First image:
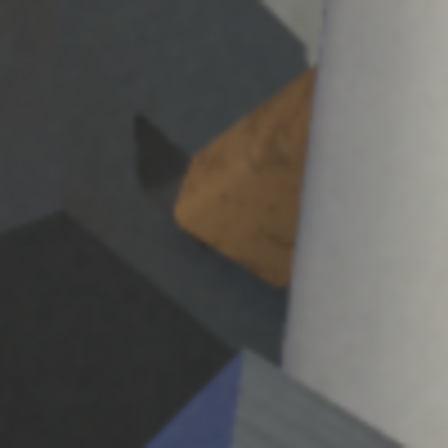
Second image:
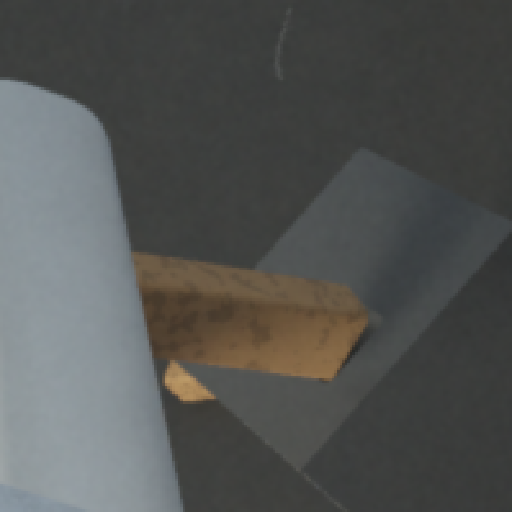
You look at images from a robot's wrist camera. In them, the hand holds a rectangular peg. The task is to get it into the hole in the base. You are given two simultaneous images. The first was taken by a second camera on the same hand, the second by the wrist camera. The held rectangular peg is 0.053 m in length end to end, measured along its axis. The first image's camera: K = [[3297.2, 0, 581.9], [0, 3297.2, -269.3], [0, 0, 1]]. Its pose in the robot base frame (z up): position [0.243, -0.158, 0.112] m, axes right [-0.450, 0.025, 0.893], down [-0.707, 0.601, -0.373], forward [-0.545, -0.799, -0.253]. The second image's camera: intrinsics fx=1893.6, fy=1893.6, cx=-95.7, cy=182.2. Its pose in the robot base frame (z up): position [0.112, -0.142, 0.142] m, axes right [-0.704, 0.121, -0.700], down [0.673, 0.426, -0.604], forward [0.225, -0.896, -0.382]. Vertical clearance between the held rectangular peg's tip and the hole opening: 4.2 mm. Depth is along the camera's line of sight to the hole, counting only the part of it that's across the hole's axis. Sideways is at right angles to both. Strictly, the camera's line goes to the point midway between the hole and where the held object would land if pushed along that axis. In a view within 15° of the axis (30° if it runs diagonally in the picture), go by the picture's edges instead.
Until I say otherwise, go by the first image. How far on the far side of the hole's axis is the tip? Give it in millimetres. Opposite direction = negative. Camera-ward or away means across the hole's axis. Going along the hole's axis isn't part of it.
-2.6
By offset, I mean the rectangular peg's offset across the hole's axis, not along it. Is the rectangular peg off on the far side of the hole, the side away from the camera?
No
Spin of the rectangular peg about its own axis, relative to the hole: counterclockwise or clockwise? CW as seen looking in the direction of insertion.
Clockwise
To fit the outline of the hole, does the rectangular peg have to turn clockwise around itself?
No
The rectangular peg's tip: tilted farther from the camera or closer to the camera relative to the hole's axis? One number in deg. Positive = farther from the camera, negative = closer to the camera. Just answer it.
27
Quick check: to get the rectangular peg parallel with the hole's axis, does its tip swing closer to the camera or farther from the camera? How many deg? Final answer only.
27° closer
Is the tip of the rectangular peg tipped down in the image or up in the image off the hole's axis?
Down
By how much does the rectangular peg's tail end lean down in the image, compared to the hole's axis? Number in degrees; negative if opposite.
-10
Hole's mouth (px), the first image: [174, 181]
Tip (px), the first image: [243, 218]
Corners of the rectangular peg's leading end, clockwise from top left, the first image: [198, 144], [314, 218], [288, 294], [169, 219]
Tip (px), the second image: [336, 331]
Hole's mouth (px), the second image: [342, 342]
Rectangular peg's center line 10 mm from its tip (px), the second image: [250, 320]
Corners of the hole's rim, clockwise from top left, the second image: [356, 300], [386, 319], [327, 385], [299, 364]
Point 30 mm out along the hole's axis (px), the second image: [137, 150]
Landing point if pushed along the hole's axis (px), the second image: [364, 357]
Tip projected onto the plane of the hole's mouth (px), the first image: [177, 244]
